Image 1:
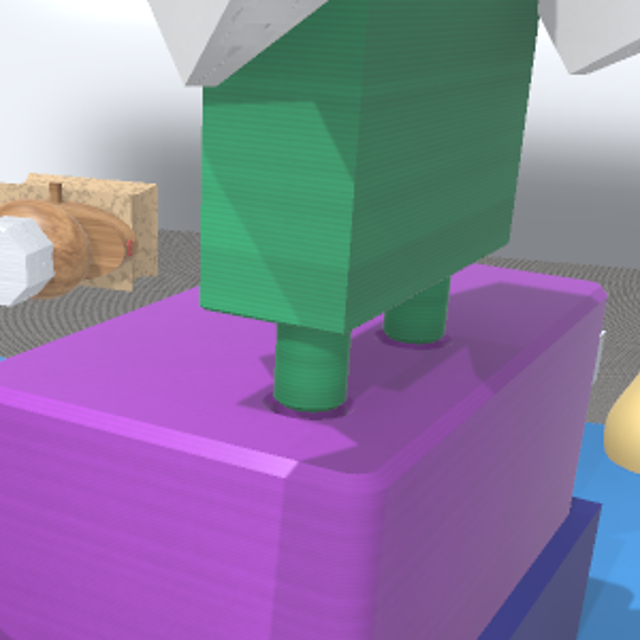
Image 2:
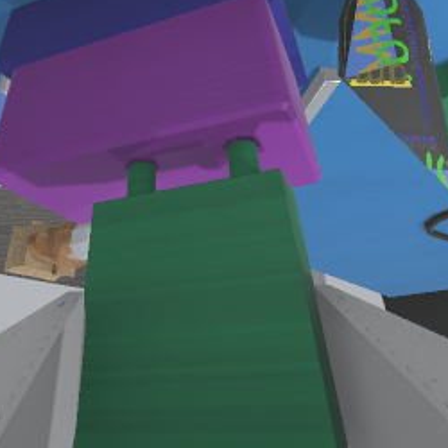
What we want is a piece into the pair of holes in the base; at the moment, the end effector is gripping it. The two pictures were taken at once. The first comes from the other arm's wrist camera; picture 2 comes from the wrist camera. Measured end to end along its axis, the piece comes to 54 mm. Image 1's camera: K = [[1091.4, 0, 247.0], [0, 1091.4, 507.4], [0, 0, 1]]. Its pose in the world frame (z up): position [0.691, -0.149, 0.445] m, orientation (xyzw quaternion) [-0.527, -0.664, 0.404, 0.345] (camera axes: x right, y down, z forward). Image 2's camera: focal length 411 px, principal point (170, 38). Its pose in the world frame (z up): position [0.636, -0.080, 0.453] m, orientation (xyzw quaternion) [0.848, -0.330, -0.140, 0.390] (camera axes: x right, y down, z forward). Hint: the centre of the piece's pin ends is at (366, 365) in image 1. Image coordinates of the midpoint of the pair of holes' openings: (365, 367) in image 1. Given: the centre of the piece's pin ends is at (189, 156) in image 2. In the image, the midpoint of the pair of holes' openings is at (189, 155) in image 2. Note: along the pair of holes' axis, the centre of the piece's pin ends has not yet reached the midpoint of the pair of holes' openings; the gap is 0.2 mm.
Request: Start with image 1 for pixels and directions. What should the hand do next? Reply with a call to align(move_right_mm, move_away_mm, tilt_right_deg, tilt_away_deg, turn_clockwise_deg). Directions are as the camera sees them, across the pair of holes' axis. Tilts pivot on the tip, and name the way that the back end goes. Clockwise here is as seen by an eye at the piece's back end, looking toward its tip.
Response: align(0.0, -0.1, 0, 0, 0)
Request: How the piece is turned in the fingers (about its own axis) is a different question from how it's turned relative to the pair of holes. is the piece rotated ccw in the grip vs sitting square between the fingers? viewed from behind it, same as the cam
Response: yes
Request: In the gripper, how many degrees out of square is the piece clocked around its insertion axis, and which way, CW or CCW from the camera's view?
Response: 23.4° CCW
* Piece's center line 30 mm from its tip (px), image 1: (389, 81)
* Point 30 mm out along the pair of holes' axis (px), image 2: (197, 288)
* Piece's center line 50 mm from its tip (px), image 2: (203, 415)
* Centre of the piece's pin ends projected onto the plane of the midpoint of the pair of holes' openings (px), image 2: (189, 155)
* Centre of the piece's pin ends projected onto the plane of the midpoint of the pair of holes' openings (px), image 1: (365, 367)
